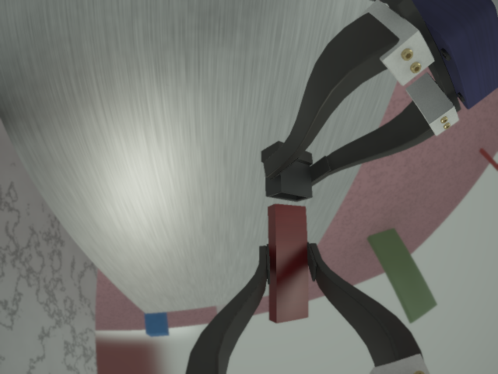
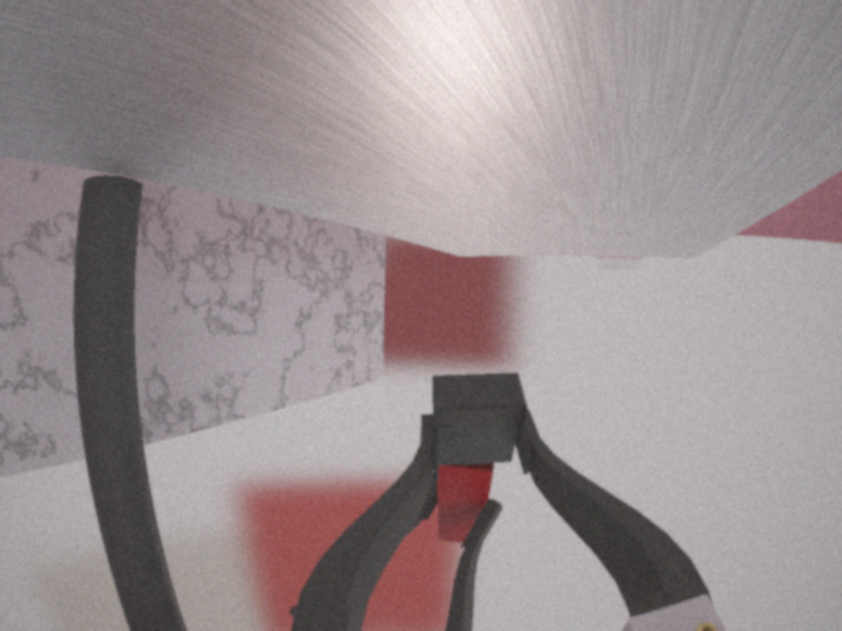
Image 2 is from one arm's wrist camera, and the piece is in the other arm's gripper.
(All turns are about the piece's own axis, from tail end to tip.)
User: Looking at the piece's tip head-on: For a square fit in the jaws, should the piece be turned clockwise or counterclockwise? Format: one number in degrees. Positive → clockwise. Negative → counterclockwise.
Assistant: 27
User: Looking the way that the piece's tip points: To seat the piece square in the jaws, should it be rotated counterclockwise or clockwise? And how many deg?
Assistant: Counterclockwise, 27 degrees
